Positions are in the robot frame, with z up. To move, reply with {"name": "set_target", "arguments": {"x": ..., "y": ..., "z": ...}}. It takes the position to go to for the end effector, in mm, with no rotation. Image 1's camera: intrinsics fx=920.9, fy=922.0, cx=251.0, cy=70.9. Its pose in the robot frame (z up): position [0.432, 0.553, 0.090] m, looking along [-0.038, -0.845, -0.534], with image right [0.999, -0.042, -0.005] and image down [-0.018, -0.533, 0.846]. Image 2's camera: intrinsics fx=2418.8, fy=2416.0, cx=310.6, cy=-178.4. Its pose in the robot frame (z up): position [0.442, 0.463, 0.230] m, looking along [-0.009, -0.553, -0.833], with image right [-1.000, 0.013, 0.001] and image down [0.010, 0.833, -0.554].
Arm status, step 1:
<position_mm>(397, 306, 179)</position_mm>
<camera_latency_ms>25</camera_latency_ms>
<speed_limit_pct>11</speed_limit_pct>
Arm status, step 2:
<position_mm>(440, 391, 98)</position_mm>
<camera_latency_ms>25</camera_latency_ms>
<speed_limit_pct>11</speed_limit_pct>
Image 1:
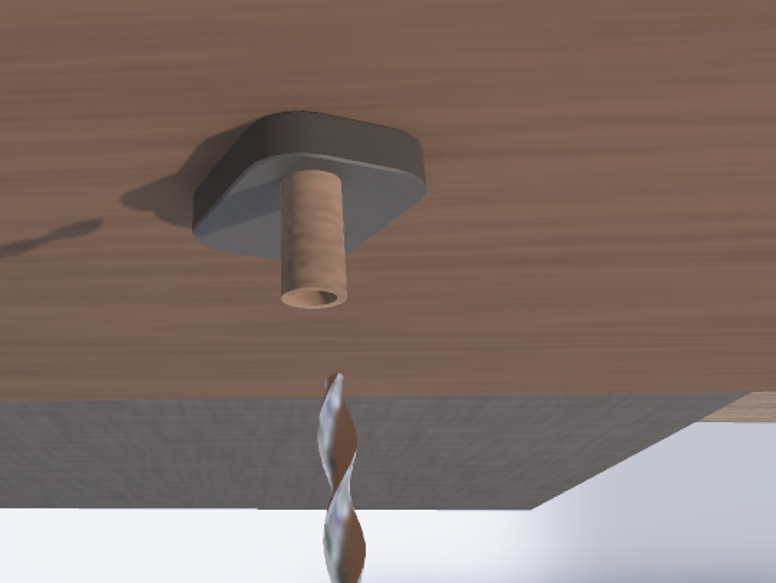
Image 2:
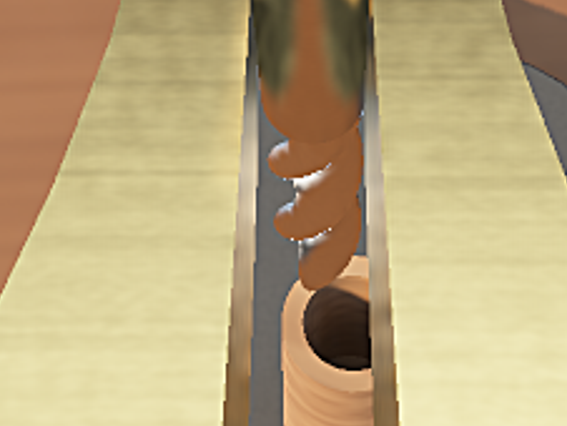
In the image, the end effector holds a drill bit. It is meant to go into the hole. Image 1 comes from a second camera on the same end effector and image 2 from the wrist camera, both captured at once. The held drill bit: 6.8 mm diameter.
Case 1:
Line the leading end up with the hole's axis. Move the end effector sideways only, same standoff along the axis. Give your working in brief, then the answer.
Now at (440, 391, 98)
Move by (-3, 0, 0)
x: 440 - 3 = 437
y: 391 + 0 = 391
z: 98 + 0 = 98
Answer: {"name": "set_target", "arguments": {"x": 437, "y": 391, "z": 98}}
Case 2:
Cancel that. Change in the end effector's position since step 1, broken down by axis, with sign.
(43, 85, -81)
